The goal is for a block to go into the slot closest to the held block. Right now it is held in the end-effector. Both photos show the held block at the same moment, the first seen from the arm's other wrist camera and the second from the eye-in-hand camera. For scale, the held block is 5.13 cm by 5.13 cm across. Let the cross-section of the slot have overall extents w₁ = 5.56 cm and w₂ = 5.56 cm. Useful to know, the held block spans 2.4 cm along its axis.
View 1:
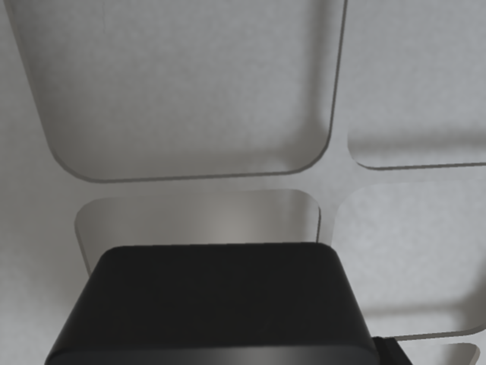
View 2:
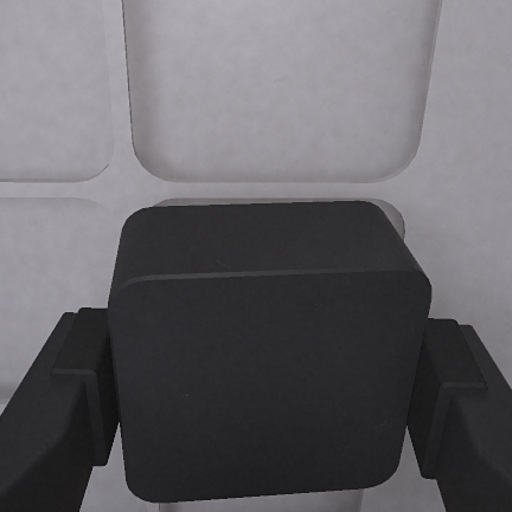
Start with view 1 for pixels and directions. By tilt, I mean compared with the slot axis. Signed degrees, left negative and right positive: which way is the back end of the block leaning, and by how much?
-4°
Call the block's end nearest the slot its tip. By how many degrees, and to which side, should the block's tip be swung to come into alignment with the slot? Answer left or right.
4 degrees, left
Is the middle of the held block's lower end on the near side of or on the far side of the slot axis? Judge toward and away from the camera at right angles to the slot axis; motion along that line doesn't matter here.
Far side
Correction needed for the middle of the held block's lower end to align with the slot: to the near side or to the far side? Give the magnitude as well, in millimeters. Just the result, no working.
5.0 mm to the near side
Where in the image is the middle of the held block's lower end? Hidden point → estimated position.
(223, 326)
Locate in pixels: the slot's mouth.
(206, 287)
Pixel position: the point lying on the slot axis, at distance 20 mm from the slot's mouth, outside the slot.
(204, 361)
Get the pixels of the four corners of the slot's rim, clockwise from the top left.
(64, 199), (325, 186), (305, 348), (115, 364)
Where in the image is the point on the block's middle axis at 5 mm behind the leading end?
(222, 345)
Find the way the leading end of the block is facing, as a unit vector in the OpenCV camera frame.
[-0.02, -0.47, 0.88]
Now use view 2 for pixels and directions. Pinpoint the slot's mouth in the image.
(269, 309)
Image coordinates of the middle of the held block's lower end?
(254, 312)
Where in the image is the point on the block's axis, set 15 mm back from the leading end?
(263, 363)
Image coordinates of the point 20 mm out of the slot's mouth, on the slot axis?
(276, 373)
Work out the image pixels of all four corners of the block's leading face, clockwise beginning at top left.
(121, 208), (388, 200), (360, 395), (139, 408)
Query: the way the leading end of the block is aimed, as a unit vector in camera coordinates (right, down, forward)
[-0.09, -0.45, 0.89]
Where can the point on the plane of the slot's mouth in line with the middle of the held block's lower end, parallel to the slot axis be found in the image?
(252, 290)
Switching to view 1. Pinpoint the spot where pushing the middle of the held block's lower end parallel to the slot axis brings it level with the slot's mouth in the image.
(222, 300)
